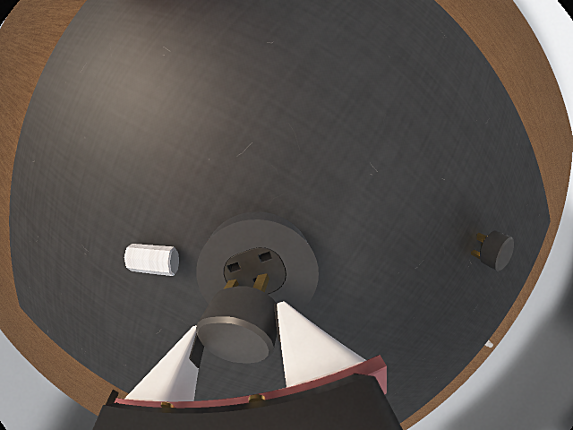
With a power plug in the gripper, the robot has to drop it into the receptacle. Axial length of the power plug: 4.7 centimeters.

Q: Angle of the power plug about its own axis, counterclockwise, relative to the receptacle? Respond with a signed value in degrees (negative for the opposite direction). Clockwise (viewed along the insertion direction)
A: 0
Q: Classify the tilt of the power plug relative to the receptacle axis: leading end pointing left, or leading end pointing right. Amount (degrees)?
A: Right, 13°
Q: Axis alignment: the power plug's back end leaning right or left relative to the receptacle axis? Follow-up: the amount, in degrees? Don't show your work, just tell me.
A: Left, 13°
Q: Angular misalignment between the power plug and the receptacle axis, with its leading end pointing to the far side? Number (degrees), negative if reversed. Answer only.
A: -7
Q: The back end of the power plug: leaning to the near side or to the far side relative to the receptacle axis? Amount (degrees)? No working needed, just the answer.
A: Far side, 7°
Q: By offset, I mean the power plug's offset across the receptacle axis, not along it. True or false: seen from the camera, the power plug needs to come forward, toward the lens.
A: True
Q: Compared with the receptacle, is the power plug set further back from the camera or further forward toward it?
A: Further back
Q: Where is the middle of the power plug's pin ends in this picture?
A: (253, 290)
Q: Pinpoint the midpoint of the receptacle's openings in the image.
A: (254, 274)
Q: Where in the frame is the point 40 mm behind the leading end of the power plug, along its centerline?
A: (235, 335)
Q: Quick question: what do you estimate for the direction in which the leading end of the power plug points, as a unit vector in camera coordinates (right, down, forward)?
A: [0.12, -0.35, 0.93]
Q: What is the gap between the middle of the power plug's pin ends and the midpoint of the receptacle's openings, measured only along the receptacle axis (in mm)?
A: 5 mm
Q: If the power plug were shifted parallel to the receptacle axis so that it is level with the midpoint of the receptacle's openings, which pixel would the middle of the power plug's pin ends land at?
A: (254, 286)
